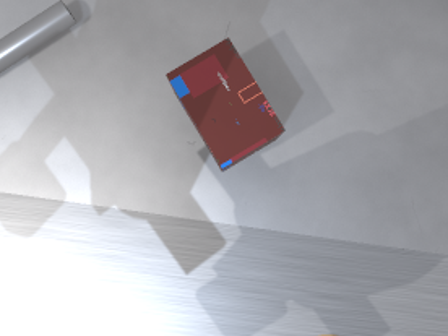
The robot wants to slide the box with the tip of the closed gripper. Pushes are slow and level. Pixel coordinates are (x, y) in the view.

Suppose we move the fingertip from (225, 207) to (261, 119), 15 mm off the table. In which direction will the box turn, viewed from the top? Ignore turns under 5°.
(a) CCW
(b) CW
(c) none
a
